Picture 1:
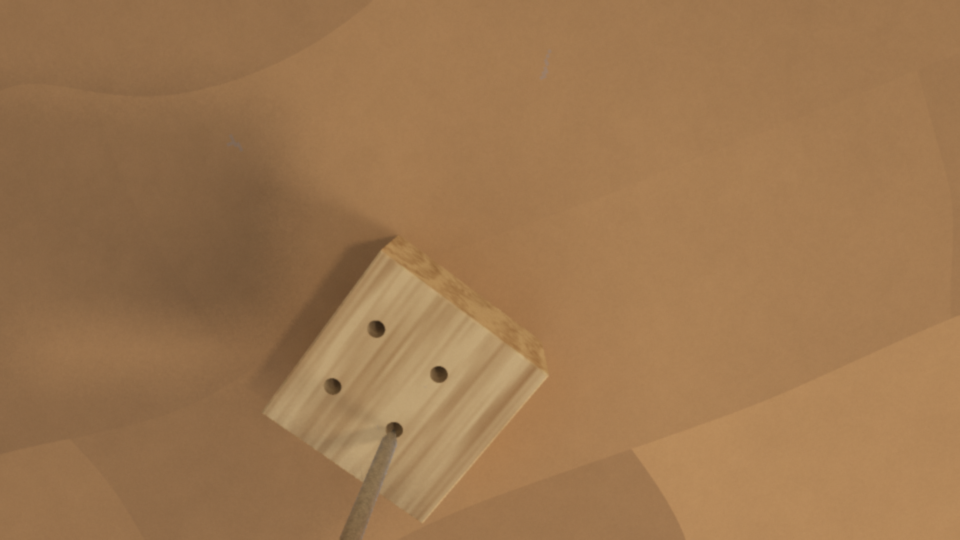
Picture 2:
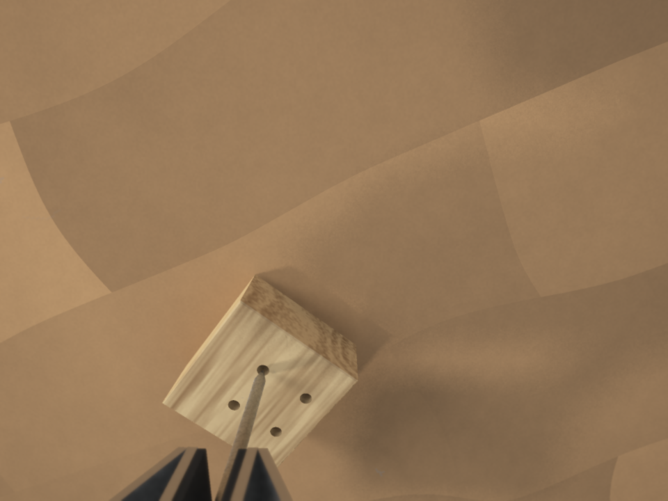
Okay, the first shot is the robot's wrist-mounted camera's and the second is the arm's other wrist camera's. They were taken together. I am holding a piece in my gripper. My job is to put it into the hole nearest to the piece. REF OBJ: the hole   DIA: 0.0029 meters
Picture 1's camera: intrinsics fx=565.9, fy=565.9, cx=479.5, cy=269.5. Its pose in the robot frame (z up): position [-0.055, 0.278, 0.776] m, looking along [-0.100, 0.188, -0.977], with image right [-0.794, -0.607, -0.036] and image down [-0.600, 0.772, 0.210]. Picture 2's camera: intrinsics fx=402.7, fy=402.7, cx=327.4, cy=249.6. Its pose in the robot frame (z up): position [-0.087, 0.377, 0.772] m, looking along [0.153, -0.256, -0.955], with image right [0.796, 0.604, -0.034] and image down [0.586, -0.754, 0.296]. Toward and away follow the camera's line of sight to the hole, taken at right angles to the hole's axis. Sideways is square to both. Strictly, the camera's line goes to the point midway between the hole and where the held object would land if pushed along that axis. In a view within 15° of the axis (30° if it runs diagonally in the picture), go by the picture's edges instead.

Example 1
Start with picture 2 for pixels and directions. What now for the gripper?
It's lined up and straight, so push it straight in.
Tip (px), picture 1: [393, 430]
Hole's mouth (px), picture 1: [394, 429]
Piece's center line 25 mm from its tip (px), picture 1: [352, 533]
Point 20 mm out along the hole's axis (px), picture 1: [365, 506]
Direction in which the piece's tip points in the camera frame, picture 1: [0.05, -0.21, 0.98]
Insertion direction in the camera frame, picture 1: [0.04, -0.21, 0.98]
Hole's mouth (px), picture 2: [263, 370]
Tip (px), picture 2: [263, 370]
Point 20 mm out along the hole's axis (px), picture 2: [242, 434]
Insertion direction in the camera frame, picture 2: [0.03, -0.30, 0.95]
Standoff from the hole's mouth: 0.2 mm
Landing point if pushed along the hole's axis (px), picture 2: [263, 370]
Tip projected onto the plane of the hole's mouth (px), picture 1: [394, 430]
